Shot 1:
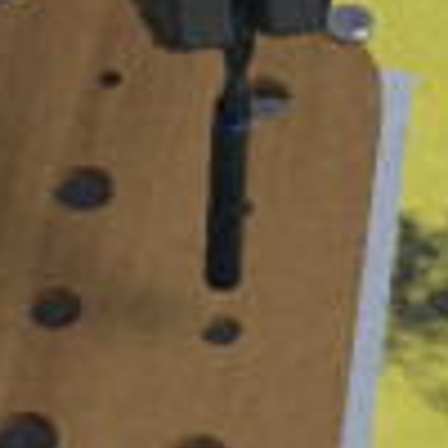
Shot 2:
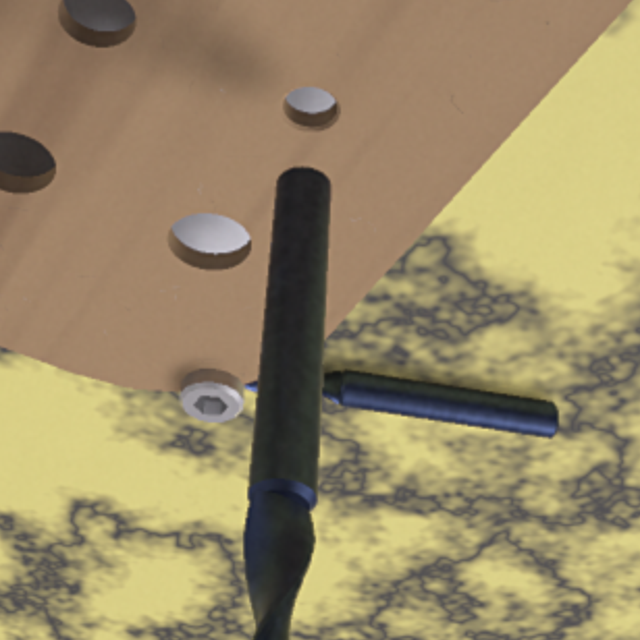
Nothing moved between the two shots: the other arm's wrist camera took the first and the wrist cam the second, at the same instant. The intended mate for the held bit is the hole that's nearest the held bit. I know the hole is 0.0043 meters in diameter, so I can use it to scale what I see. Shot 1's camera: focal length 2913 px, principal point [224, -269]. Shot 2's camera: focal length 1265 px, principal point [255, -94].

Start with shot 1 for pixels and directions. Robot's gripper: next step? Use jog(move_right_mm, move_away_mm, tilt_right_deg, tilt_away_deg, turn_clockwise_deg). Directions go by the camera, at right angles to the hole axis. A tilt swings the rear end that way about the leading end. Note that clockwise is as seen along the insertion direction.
jog(0.1, -0.1, 0, 0, 0)
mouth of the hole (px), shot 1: [219, 329]
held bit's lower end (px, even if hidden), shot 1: [222, 280]
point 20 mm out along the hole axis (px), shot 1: [227, 202]
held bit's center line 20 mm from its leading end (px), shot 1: [229, 150]
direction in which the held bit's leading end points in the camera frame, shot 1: [-0.04, 0.80, 0.60]
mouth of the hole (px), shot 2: [309, 109]
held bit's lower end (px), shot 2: [304, 181]
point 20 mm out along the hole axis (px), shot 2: [295, 319]
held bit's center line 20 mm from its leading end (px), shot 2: [287, 424]
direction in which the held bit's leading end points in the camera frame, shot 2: [0.08, -0.56, 0.82]
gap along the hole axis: 8 mm
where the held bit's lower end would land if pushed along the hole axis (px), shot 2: [309, 108]
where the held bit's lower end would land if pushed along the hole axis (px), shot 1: [219, 328]
